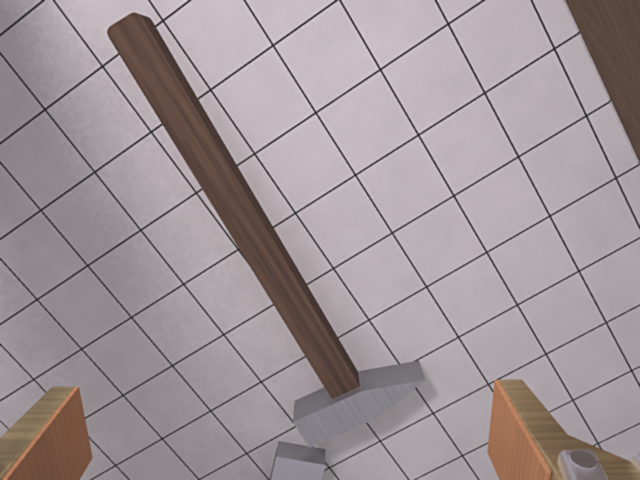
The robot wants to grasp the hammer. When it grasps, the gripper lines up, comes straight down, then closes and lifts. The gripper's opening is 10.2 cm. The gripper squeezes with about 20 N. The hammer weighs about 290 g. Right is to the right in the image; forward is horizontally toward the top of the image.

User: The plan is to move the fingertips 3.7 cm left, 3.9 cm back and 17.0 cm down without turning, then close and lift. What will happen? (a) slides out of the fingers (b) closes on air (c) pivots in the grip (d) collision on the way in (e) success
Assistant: e

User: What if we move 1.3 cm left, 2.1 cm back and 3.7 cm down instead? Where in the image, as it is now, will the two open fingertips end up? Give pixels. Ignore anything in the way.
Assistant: (104, 404) and (409, 399)

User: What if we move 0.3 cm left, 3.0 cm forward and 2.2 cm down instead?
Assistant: (97, 278) and (466, 272)

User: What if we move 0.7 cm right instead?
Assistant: (113, 422) and (518, 416)

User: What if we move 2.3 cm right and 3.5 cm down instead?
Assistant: (206, 350) and (527, 345)

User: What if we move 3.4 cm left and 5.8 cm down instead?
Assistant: (64, 317) and (345, 312)
